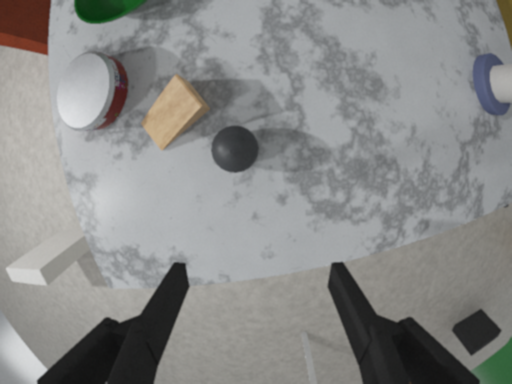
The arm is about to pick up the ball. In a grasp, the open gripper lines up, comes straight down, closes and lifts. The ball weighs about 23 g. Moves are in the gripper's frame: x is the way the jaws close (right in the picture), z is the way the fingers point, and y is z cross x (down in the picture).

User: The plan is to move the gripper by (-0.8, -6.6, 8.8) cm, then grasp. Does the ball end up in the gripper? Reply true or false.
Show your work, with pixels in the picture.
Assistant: Open fingertips: (200, 149) and (298, 148)
Their height above the table: 2.6 cm
Way in: clear.
The fingers overlap it by 1.6 cm from their tips.
Width at the pads: 4.0 cm
Once gripped, the pads press on it about 10° from head-on.
Weight: about 23 g
Center of mass: (234, 149), 0.1 cm horizontally from the middle of where it's gripped
The pads can hold that.
Answer: true
